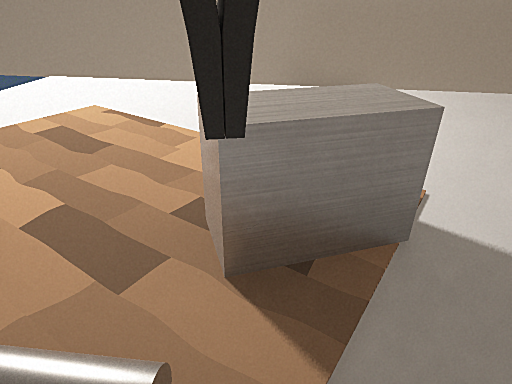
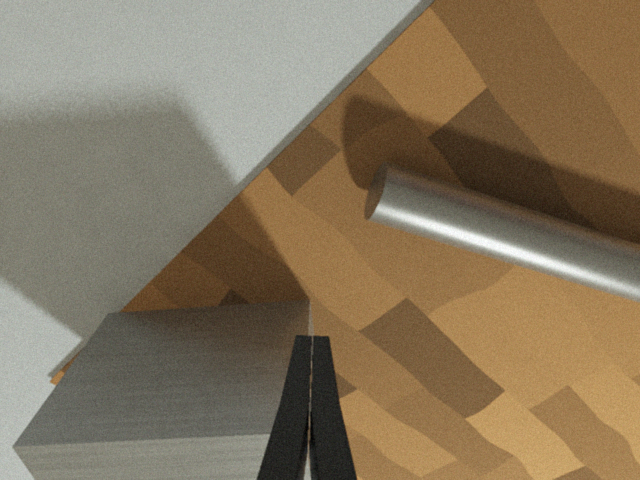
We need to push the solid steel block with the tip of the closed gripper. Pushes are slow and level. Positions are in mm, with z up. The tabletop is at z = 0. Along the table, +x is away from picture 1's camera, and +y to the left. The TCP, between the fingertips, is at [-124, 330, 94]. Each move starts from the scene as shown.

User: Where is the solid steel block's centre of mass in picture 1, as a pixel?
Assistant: [308, 171]

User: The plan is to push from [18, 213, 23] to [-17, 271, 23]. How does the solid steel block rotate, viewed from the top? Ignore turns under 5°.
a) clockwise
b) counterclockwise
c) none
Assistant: c

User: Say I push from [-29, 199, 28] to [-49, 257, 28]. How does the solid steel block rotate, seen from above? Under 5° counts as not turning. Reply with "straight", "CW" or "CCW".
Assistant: CW

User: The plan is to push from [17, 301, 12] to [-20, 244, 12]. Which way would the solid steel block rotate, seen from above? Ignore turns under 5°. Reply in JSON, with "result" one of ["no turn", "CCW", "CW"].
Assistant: {"result": "CW"}
